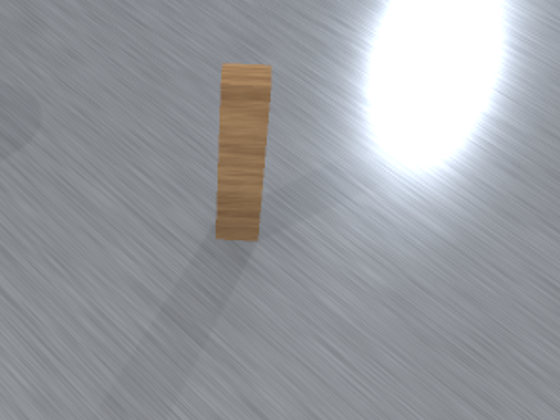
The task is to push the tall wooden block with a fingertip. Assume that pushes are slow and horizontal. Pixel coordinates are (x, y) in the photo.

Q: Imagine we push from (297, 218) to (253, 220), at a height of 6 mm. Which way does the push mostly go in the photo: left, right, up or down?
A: left

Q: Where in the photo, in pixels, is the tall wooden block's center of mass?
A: (241, 158)

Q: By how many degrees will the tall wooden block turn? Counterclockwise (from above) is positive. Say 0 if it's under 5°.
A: 0
